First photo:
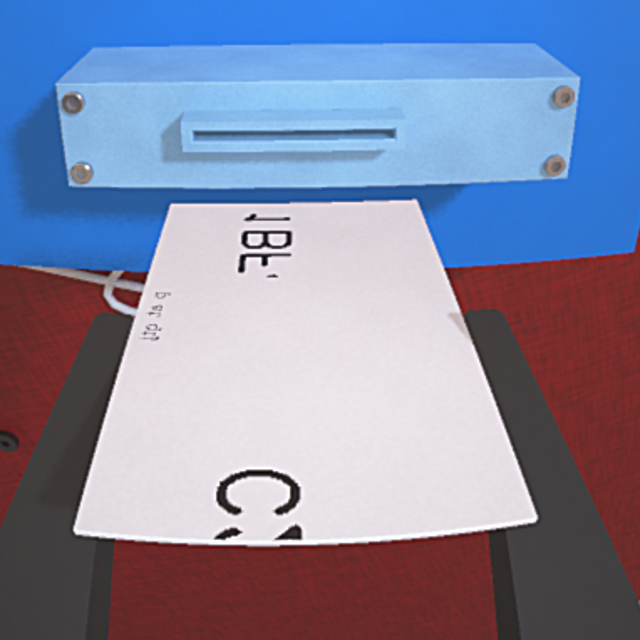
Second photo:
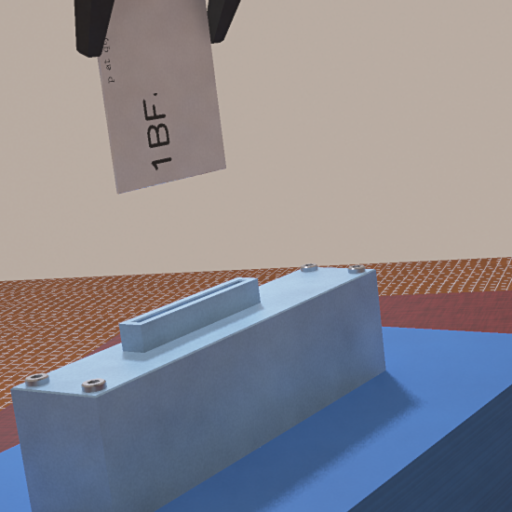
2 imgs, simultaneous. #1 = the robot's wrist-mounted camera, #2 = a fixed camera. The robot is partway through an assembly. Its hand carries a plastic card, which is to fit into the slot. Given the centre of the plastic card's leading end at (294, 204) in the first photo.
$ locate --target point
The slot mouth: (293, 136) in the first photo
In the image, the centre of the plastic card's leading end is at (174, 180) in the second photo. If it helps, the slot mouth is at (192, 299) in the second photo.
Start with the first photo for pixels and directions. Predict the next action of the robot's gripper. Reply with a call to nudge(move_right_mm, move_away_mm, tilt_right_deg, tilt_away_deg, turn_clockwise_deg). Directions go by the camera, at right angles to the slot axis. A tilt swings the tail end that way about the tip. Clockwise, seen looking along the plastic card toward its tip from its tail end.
nudge(0.2, 0.4, -1, 0, 0)

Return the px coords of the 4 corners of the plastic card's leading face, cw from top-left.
(177, 203), (410, 199), (410, 203), (177, 207)

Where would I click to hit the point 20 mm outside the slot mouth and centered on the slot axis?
(294, 166)

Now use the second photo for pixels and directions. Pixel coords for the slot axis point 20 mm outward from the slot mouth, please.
(184, 242)

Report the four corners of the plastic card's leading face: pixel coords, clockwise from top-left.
(120, 193), (221, 169), (223, 169), (122, 193)

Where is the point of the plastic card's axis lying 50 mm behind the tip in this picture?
(154, 27)

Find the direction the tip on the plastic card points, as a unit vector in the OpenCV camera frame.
[0.08, 0.97, 0.21]

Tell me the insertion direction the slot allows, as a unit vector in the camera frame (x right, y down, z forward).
[0.08, 0.97, 0.22]

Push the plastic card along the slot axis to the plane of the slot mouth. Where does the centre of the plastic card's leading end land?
(191, 299)

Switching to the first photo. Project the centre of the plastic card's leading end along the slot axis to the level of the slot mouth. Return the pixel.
(293, 135)
